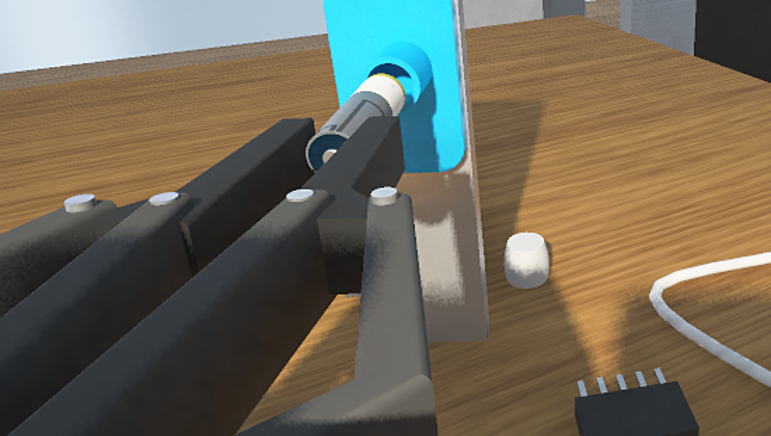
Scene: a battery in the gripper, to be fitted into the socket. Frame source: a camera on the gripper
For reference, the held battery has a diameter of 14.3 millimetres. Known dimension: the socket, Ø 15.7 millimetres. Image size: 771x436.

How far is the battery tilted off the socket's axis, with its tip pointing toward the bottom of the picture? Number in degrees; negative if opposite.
-0.1
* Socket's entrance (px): (390, 85)
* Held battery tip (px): (383, 94)
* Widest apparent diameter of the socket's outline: 48 px
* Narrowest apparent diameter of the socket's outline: 43 px
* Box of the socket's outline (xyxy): [366, 63, 413, 107]
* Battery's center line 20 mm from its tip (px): (366, 116)
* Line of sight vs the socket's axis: 23.2°
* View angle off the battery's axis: 23.9°
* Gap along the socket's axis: 0.9 cm
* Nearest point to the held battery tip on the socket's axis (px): (383, 94)
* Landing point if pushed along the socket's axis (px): (391, 85)
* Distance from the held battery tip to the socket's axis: 0.0 cm
